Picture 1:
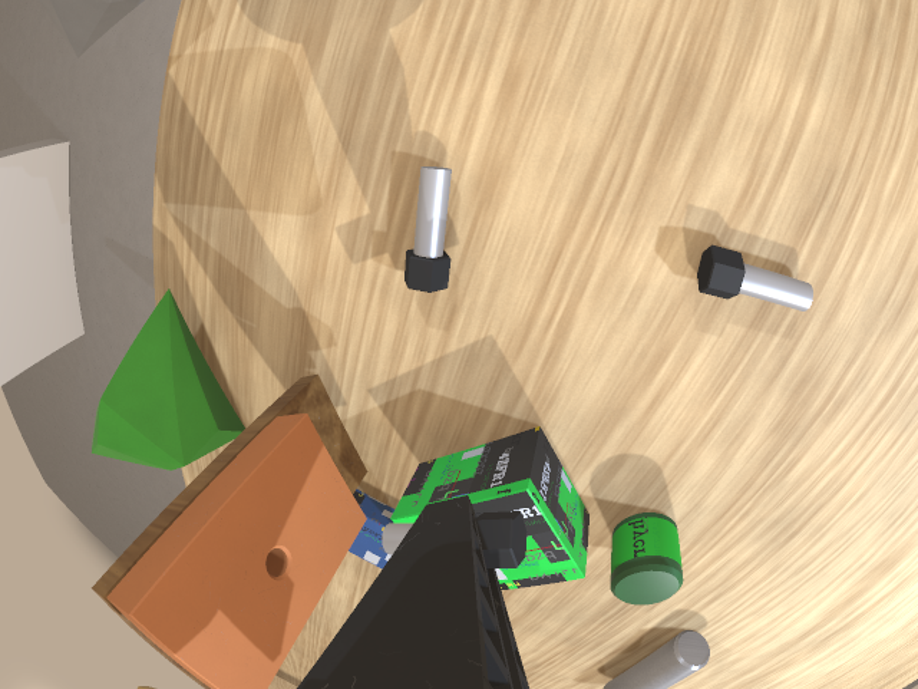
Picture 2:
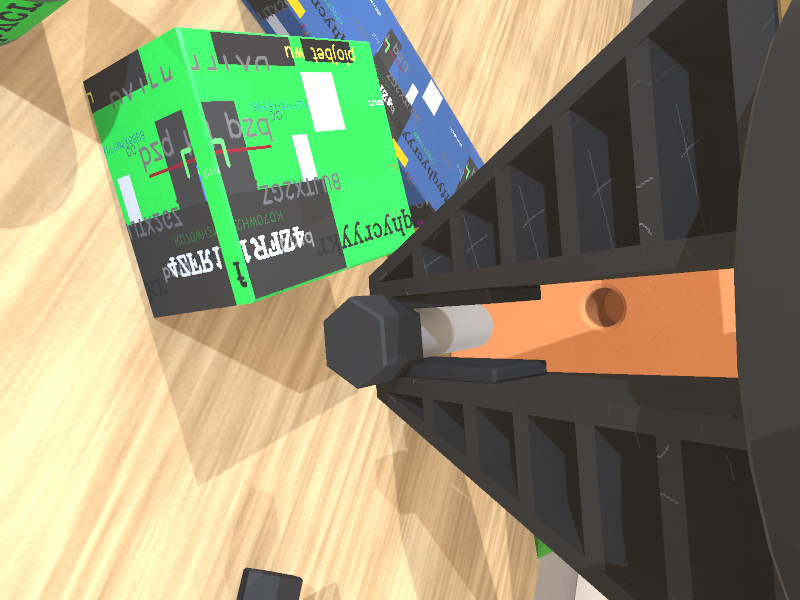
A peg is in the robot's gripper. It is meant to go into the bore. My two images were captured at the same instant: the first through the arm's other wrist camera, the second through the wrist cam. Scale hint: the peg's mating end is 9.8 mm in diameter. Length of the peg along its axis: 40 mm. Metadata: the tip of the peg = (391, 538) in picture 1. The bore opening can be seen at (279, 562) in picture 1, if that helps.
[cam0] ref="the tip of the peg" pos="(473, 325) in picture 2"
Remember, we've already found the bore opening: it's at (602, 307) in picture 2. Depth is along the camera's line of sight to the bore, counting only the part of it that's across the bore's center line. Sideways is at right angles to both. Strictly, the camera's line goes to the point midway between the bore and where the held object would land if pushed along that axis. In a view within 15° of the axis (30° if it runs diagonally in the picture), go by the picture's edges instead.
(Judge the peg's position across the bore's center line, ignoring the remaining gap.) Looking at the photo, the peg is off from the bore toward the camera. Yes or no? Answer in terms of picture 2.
No

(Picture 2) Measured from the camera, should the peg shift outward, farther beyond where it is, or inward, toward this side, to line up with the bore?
Inward

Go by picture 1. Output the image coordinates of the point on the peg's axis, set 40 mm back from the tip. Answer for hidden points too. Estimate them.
(519, 539)

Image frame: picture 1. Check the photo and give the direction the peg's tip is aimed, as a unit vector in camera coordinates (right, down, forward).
[-0.91, 0.17, 0.38]

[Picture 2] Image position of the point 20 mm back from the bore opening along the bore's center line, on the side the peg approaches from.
(570, 311)

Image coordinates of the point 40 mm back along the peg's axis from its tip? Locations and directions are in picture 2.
(352, 342)

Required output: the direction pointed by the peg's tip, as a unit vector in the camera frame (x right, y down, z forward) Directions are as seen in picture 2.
[0.60, -0.04, 0.80]

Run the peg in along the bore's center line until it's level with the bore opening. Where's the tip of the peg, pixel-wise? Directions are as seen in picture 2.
(549, 315)

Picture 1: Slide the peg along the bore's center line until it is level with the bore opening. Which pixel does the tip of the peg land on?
(299, 531)

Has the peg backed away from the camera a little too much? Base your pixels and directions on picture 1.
Yes

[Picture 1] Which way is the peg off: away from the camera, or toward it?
away
